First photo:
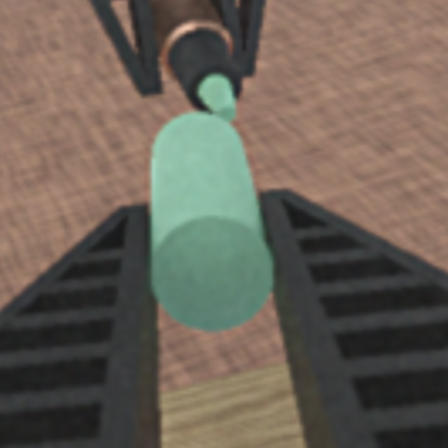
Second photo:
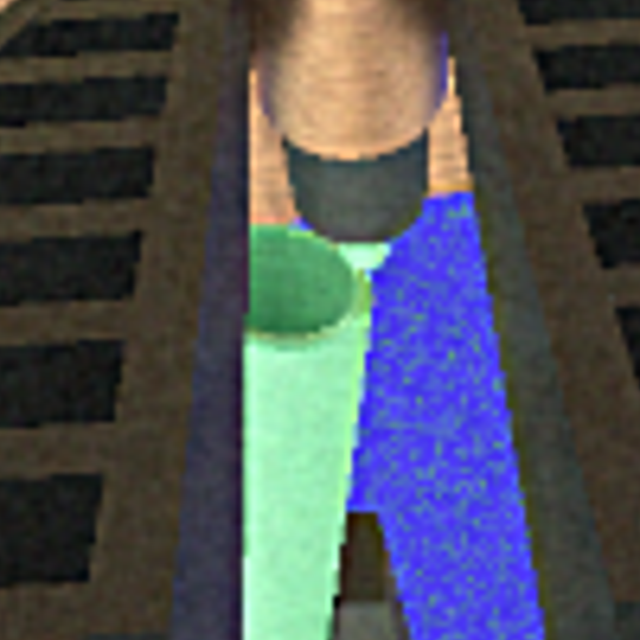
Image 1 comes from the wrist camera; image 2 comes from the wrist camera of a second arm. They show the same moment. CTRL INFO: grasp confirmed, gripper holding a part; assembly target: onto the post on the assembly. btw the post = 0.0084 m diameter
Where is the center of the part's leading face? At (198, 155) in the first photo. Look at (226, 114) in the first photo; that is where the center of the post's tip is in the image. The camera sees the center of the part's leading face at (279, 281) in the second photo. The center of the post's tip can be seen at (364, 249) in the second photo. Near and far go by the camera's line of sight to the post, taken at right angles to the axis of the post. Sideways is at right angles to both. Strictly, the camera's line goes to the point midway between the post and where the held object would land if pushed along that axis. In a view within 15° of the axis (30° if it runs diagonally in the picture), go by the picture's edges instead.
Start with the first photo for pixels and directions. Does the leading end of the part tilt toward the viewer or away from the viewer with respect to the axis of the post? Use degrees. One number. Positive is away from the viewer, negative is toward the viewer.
20.7

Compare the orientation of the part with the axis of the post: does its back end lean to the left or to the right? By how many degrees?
Left, 4.3 degrees

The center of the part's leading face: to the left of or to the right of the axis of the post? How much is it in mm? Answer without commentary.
Left, 5.4 mm

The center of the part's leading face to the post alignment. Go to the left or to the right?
Right
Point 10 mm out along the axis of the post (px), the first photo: (249, 160)
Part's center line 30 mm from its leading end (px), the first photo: (209, 254)
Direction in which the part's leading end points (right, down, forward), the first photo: [0.02, -0.17, 0.99]
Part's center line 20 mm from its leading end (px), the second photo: (248, 550)
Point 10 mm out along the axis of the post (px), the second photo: (371, 347)
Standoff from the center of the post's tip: 5.1 mm
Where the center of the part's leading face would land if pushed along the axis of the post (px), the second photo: (273, 230)
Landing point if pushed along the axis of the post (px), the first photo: (188, 132)
